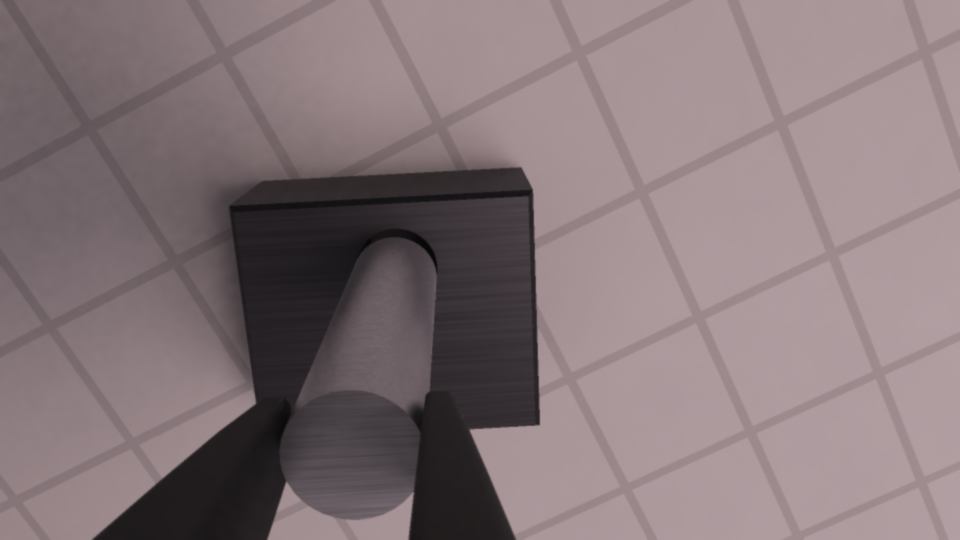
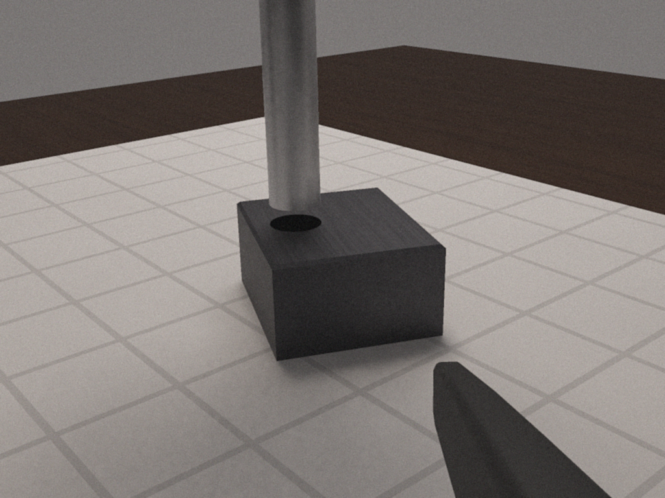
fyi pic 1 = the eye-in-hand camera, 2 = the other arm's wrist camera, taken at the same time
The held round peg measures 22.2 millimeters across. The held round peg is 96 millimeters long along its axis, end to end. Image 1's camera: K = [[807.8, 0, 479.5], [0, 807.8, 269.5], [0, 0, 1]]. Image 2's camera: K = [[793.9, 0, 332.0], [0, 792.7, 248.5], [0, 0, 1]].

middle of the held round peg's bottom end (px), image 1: (394, 277)
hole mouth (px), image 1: (396, 268)
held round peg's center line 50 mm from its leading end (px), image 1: (378, 346)
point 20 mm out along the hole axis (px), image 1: (391, 289)
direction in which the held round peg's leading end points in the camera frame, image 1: [-0.03, -0.28, 0.96]
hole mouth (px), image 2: (295, 222)
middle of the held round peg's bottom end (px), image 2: (295, 202)
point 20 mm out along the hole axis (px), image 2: (294, 178)
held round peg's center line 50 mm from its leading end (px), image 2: (290, 86)
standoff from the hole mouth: 9.3 mm
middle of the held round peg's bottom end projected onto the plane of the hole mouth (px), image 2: (295, 222)
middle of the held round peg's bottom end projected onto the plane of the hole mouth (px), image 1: (397, 268)
